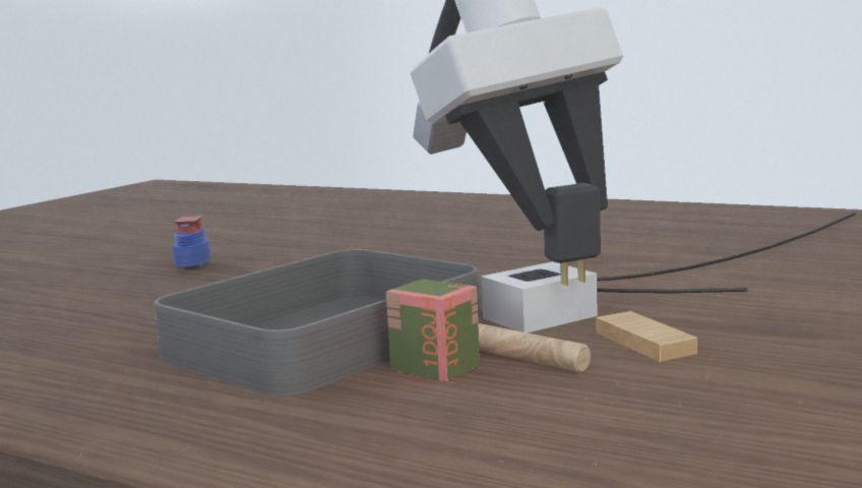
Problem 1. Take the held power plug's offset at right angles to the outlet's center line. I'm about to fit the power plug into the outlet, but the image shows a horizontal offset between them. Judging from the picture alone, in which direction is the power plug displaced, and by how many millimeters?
Right, 24.0 mm.

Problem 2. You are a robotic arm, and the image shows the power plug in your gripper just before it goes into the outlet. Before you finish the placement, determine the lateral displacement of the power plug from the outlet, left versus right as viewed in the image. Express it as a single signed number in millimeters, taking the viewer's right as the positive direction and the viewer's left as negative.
+24.0 mm

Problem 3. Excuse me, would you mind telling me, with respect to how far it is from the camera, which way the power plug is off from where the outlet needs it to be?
Too near the camera
